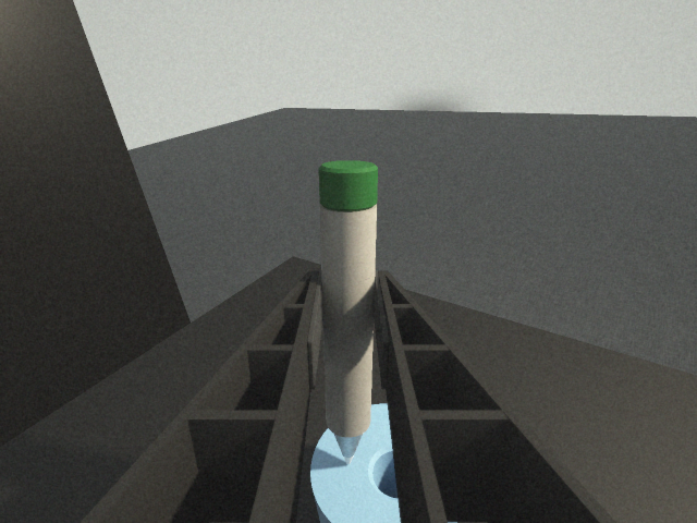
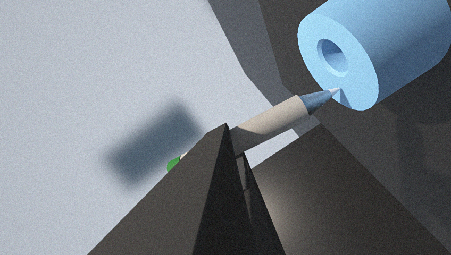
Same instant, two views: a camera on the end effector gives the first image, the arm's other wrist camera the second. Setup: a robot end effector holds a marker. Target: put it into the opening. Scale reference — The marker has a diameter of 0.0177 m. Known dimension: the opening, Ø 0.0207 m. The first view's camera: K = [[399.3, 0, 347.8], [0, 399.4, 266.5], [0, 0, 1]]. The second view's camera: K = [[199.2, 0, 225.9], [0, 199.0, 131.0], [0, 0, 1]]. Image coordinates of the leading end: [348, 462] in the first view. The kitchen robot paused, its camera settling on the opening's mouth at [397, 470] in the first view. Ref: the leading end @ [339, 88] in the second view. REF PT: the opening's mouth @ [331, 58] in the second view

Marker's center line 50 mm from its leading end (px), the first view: [348, 365]
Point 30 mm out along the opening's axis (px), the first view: [395, 422]
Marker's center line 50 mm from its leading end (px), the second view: [264, 126]
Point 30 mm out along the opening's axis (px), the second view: [285, 90]
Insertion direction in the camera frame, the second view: [0.81, -0.57, -0.12]
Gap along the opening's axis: 1 mm
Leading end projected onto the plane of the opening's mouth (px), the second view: [340, 87]
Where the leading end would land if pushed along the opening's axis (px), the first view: [348, 464]
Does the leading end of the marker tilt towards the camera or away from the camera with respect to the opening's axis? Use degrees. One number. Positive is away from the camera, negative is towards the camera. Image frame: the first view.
-7
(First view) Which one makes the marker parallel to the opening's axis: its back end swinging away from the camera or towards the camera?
Towards
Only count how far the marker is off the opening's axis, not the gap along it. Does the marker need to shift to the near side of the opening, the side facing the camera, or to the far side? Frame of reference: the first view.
near
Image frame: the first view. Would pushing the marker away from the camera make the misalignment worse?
Yes
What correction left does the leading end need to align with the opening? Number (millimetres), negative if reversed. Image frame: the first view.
-20
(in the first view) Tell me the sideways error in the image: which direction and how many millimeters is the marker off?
Left, 20 mm
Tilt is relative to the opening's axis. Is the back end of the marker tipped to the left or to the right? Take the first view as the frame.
right
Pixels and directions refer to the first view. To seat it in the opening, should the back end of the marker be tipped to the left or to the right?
left
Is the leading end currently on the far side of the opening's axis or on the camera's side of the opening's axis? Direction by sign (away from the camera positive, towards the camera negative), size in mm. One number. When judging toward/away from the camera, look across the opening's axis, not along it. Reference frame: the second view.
12
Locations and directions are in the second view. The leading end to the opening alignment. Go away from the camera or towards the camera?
Towards
